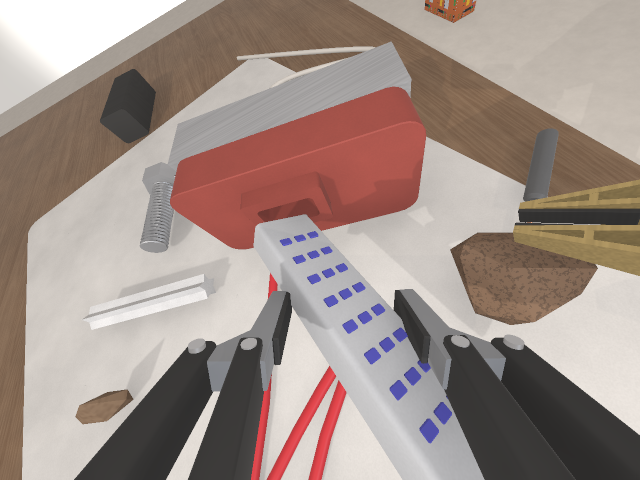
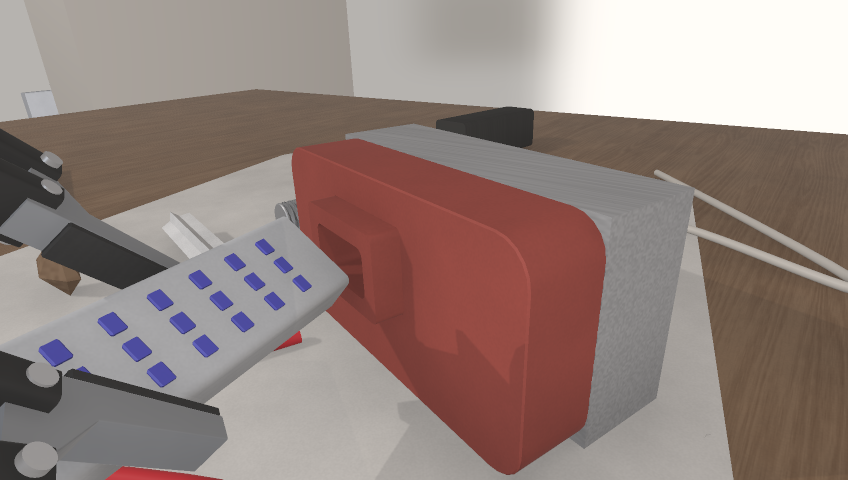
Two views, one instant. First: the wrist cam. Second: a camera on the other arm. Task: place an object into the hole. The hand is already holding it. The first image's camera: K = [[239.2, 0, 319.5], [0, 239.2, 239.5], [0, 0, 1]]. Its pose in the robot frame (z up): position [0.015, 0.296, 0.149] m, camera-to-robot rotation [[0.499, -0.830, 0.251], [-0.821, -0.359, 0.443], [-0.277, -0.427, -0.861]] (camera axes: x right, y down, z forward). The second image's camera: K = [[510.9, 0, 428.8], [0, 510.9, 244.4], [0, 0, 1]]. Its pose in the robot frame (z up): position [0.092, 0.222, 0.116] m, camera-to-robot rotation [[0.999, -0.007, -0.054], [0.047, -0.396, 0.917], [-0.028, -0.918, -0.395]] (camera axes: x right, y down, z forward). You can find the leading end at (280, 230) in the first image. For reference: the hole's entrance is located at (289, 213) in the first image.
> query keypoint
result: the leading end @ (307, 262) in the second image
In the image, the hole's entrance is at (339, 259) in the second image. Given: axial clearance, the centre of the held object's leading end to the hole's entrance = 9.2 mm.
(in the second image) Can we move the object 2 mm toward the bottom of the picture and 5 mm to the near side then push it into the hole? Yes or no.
No. Swing the object's tail end 11° toward the top of the picture and 27° to the far side, pivoting on its leading end. Twist it 37° counterclockwise, as seen from its tail end. Then make that move, and push it straight in.
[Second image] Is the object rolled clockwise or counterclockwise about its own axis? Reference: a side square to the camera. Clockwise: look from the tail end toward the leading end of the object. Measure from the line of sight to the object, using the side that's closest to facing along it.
counterclockwise
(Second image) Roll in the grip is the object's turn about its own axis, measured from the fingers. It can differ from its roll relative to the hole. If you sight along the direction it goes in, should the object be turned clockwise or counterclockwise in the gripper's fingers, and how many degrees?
Counterclockwise, 19 degrees
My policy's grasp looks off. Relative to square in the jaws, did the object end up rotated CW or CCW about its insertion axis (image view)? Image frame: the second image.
CW
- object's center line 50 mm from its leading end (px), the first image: (335, 300)
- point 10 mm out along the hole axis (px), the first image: (290, 228)
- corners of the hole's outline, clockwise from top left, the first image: (255, 212), (311, 196), (320, 214), (270, 227)
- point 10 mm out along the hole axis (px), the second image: (311, 267)
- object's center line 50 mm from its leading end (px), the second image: (183, 336)
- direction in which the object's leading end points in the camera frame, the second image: [0.42, -0.35, 0.84]
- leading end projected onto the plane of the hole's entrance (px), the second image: (332, 254)
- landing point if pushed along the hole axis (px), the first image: (280, 216)
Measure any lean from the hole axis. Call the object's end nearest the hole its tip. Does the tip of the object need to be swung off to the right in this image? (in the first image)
Yes.
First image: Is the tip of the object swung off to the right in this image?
No.
